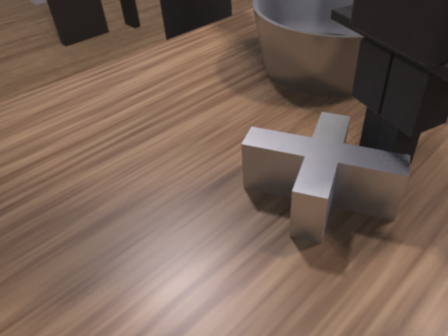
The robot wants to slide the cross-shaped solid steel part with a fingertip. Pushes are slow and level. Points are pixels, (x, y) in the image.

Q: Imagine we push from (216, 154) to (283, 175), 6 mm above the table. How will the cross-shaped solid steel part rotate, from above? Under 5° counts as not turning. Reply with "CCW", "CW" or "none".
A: none
